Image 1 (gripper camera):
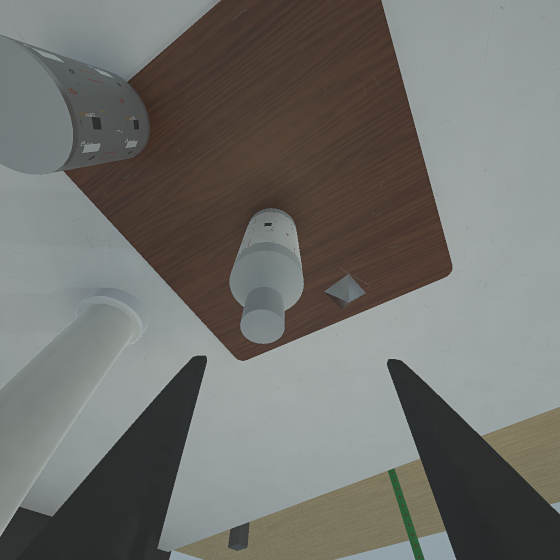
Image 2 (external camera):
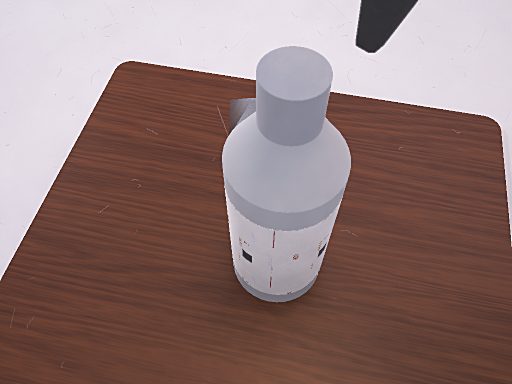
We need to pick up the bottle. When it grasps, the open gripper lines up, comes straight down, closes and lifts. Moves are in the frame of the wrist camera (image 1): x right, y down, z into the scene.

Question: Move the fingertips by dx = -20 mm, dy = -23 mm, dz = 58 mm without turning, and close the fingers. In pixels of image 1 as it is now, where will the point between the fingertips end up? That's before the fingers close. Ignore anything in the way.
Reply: (264, 304)

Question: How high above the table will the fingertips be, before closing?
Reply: 143 mm

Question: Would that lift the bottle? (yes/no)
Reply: yes

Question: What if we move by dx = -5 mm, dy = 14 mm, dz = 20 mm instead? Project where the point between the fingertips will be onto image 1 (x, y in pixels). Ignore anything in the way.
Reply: (286, 373)

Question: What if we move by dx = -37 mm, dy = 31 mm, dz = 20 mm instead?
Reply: (232, 401)

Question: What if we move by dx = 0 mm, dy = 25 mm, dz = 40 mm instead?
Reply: (293, 378)

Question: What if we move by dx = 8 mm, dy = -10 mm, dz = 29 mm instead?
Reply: (307, 328)

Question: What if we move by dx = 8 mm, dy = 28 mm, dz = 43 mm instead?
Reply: (305, 382)

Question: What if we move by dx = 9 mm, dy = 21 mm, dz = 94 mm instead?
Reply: (299, 350)

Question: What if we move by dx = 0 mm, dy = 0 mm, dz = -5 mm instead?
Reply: (297, 363)

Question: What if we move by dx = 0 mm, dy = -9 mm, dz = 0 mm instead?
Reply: (297, 343)
